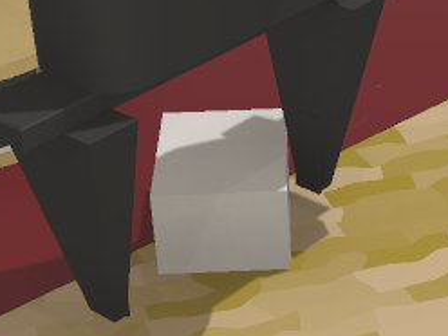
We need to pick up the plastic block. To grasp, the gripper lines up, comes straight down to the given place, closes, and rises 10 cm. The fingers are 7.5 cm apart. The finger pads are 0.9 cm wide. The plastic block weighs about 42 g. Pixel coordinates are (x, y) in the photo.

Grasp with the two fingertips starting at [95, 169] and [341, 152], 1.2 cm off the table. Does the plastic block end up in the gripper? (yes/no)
yes
